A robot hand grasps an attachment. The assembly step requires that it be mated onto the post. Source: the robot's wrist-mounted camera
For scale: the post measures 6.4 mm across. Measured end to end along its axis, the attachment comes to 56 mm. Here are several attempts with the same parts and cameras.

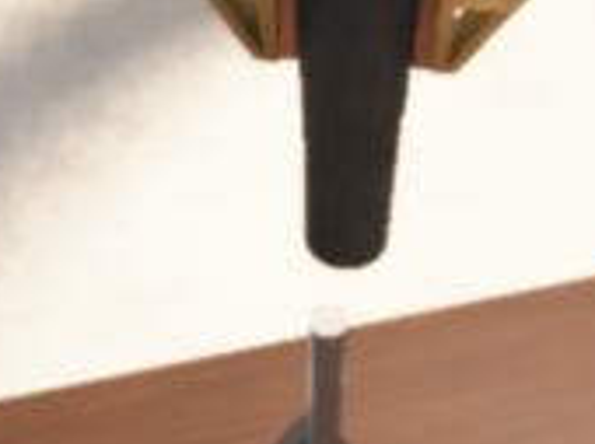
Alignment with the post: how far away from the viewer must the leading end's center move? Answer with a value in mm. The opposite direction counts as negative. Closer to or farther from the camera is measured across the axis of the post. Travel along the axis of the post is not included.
5.6
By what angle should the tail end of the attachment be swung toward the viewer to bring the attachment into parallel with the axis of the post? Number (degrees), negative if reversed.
0.0
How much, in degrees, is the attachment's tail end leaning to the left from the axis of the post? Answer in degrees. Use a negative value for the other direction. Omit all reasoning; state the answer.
0.0
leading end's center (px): (346, 238)
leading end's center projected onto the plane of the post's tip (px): (340, 349)

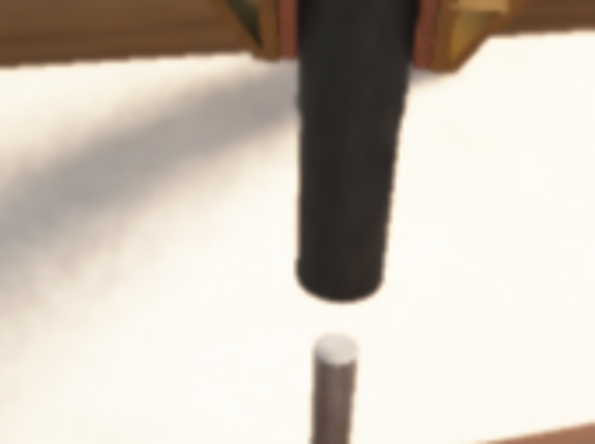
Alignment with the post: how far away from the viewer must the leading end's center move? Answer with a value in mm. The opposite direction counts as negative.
0.0
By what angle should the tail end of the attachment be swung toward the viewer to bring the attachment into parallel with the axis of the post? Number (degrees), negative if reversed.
0.0
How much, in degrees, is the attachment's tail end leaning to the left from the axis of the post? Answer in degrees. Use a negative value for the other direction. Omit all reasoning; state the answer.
-0.4
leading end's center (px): (339, 277)
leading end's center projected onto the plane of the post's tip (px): (335, 347)

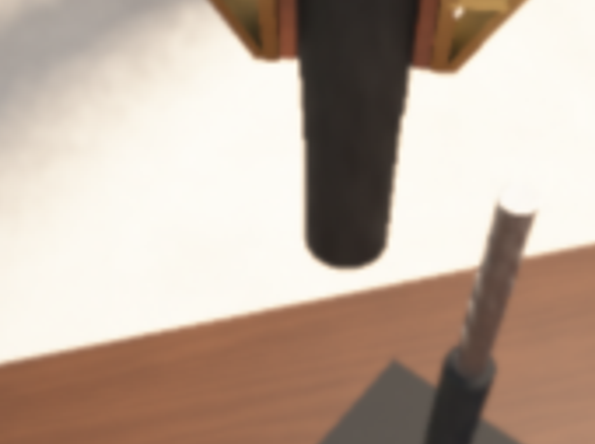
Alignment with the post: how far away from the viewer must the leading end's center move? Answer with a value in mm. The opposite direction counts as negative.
20.0
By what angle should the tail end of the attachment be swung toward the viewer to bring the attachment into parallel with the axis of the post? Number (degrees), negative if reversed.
0.0
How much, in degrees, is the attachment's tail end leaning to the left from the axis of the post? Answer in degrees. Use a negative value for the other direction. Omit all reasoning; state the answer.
0.0
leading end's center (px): (346, 238)
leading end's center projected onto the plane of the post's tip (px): (344, 274)

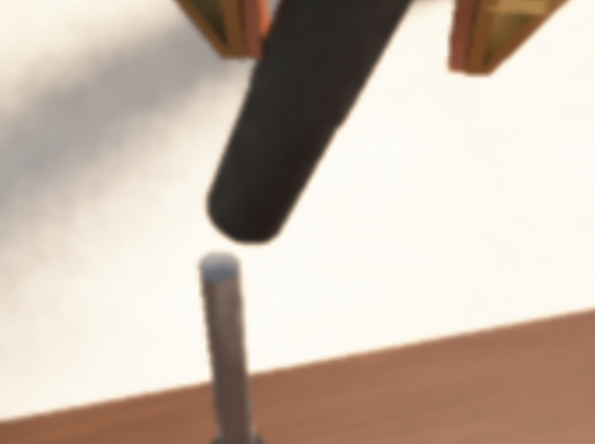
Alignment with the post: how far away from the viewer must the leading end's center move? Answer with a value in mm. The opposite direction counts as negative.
0.7
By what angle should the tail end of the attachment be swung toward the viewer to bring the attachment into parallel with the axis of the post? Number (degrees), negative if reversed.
-14.4
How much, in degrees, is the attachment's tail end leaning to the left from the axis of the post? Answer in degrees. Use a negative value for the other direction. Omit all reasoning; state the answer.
-16.6
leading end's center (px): (245, 211)
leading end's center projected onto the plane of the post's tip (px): (248, 266)

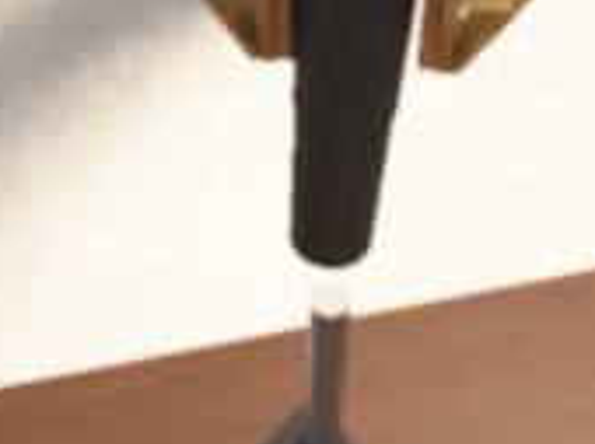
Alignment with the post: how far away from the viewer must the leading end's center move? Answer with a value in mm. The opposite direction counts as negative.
1.8
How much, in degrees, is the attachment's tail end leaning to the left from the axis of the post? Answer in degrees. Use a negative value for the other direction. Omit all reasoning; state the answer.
-2.1
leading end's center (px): (330, 237)
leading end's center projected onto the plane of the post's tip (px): (327, 308)

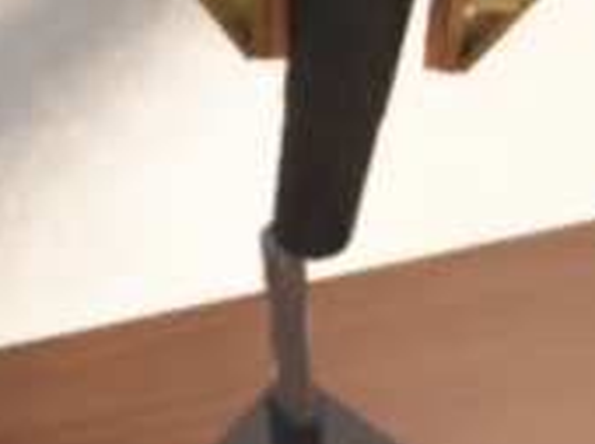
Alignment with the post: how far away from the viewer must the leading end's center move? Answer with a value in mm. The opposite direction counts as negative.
-0.4
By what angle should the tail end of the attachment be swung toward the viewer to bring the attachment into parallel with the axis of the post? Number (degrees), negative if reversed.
-0.9
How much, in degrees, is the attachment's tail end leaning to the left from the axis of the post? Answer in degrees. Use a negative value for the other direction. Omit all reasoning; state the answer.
-7.2
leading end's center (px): (312, 228)
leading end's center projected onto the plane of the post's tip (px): (312, 232)

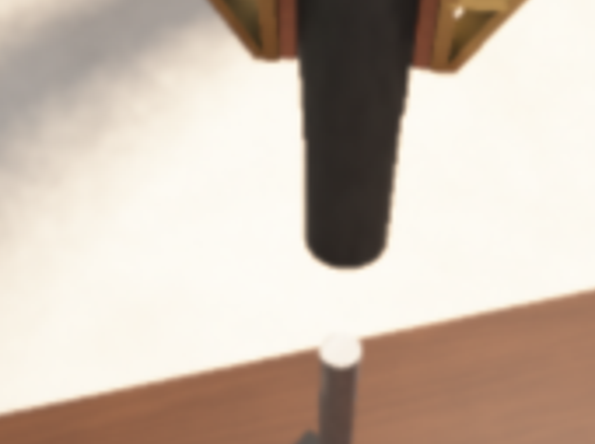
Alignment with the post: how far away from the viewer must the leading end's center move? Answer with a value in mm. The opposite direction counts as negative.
0.0
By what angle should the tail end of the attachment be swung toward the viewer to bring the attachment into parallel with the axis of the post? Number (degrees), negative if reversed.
0.0
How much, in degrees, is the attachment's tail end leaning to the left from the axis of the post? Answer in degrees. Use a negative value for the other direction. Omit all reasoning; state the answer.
0.0
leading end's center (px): (346, 238)
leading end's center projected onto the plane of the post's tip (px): (340, 348)

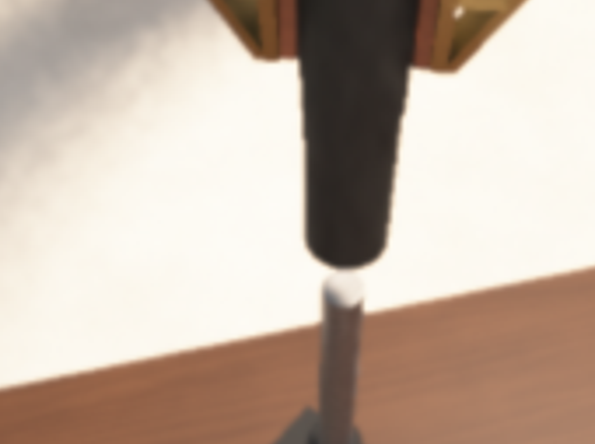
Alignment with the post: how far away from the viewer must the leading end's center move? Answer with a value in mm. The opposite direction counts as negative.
-0.2
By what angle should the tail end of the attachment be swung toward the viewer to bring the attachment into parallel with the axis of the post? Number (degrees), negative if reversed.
-0.1
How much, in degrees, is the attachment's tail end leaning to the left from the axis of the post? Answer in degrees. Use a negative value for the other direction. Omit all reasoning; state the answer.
0.1
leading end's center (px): (346, 238)
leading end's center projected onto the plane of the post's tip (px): (343, 286)
